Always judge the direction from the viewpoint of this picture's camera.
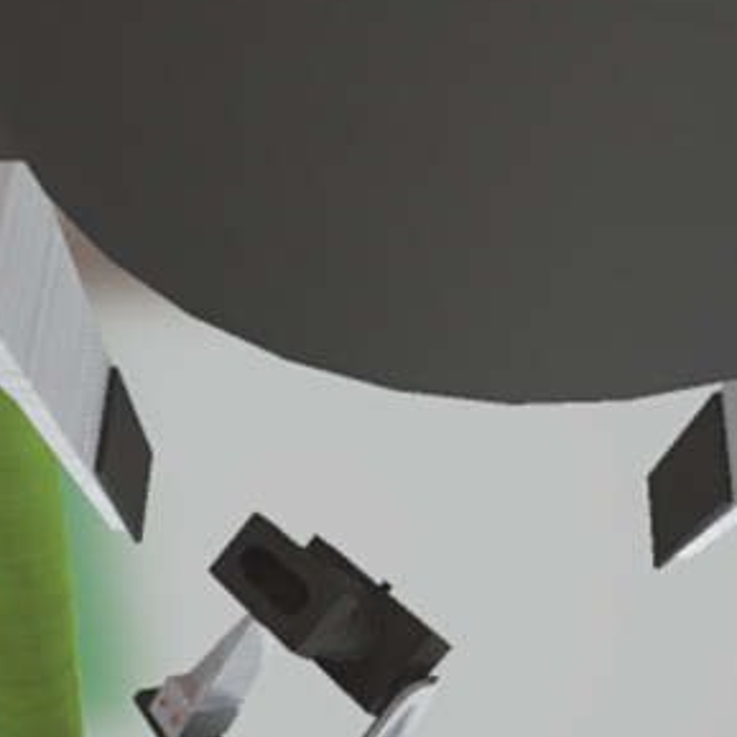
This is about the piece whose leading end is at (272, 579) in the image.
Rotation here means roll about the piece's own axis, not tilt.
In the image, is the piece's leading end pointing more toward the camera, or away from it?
Toward
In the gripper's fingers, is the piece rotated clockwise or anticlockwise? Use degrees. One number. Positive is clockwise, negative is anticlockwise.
-6.8
